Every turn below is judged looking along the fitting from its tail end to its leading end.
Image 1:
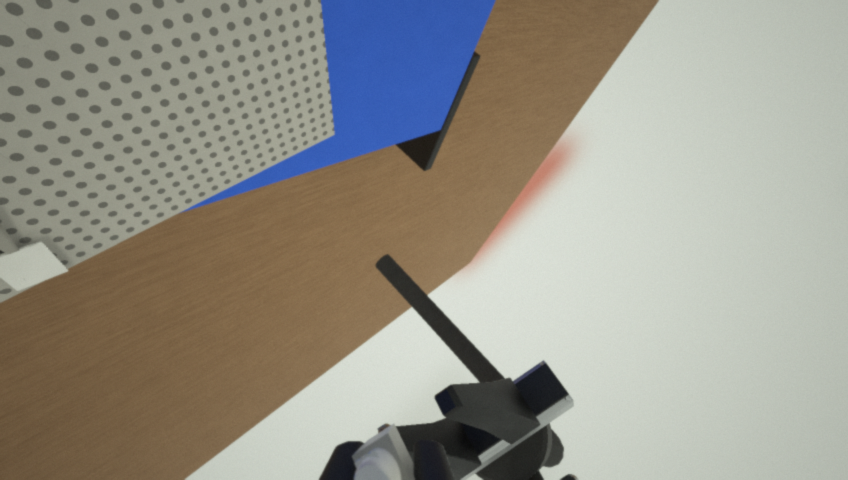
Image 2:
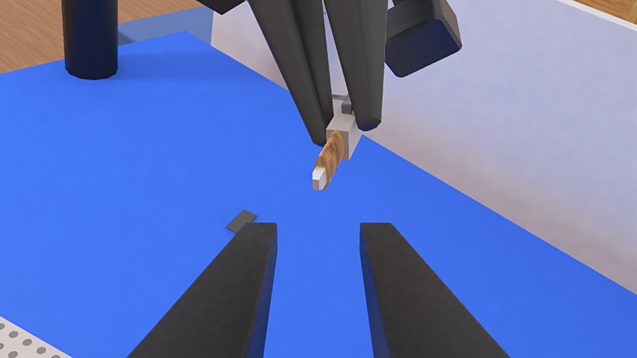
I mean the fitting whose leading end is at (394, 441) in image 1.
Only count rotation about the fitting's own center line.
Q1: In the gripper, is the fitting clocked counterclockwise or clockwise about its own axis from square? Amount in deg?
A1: Counterclockwise, 29.5°
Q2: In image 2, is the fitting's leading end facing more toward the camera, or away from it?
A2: Toward
